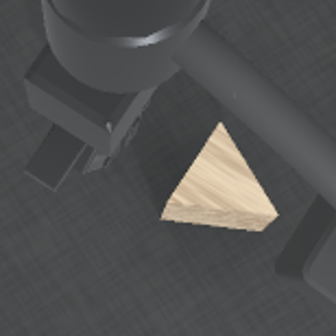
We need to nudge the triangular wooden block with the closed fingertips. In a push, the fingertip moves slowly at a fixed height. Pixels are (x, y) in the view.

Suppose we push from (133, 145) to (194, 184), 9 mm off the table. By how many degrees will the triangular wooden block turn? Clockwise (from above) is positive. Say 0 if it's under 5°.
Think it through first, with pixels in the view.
In the view, it goes mostly right.
The center of mass is at (215, 189). Projected to the push's height, it's at (212, 195).
The push's line passes through the center of mass.
Pushing right, through the center of mass, slides it with almost no turn.
Answer: 0
